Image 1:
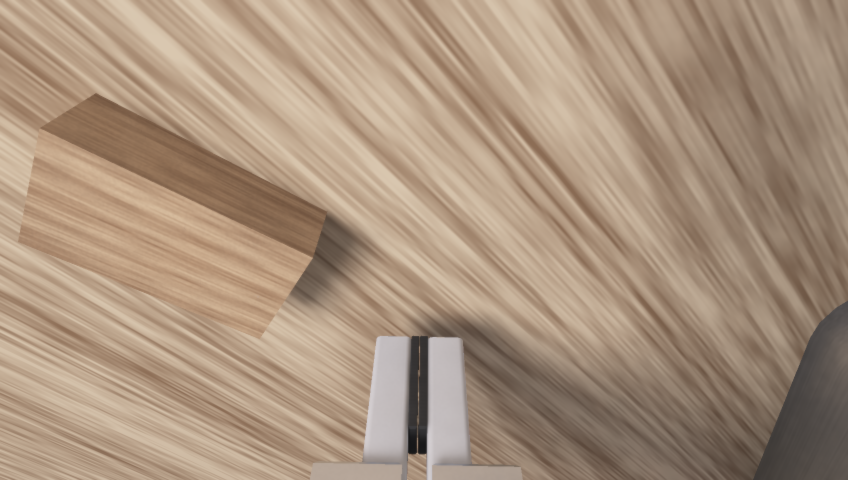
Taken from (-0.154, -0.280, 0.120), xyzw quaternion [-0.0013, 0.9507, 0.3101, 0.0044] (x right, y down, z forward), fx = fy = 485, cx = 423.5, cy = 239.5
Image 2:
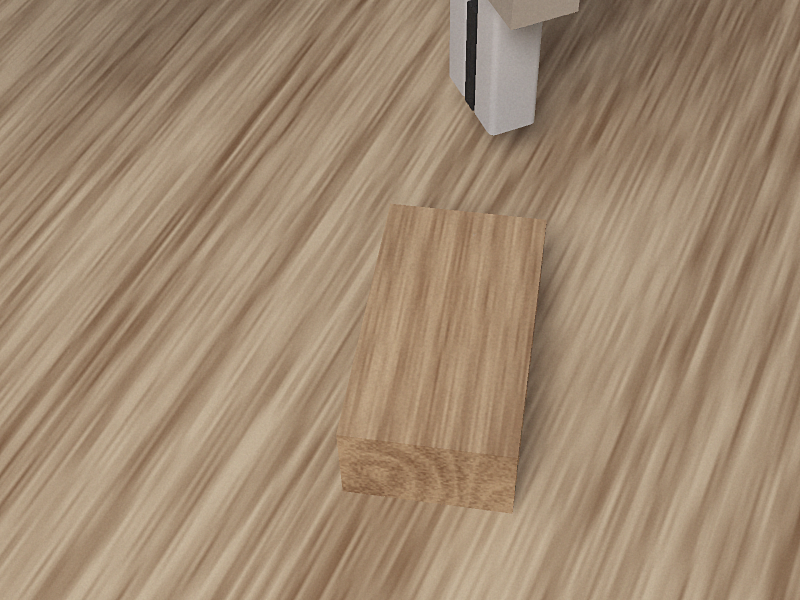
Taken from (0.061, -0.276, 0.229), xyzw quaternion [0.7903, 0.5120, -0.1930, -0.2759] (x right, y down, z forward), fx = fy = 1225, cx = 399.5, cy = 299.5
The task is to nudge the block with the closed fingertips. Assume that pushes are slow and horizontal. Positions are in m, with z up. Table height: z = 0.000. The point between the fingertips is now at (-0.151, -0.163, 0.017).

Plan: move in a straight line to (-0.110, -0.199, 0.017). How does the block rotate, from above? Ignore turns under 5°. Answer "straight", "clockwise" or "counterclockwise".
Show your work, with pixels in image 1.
The push goes from (419, 348) to (265, 257).
In image 1, it goes mostly left.
The center of mass is at (184, 225). Projected to the push's height, it's at (174, 239).
The push's line passes above the center of mass.
Pushing left, above the center of mass, turns it counterclockwise.
Answer: counterclockwise
